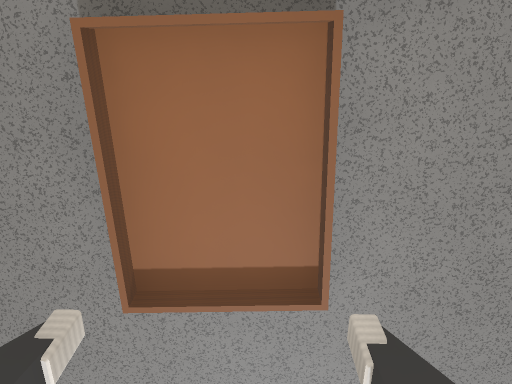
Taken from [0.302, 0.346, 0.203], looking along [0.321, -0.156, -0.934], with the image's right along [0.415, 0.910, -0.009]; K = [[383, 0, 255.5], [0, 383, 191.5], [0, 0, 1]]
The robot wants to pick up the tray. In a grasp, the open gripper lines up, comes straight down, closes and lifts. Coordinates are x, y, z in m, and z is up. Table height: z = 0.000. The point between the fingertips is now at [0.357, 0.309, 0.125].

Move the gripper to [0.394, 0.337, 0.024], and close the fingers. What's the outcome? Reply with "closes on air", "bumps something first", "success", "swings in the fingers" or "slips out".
closes on air
